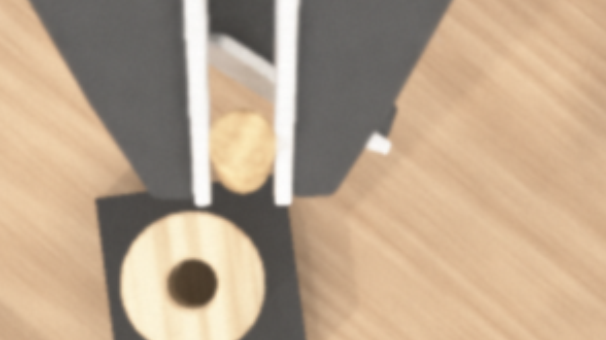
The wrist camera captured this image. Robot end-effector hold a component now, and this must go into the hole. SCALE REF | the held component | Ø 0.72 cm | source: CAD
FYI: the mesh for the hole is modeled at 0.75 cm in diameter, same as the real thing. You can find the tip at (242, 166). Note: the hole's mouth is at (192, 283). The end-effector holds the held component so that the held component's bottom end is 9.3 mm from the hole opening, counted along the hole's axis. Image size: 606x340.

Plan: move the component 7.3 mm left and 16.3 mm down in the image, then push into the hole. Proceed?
Yes. It's already straight, so go ahead.
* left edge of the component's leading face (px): (220, 166)
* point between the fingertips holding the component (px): (242, 166)
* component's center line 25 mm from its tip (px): (242, 156)
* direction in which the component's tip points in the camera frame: [0.02, 0.03, 1.00]
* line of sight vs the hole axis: 2°
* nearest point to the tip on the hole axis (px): (190, 284)
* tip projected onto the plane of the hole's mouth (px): (242, 170)
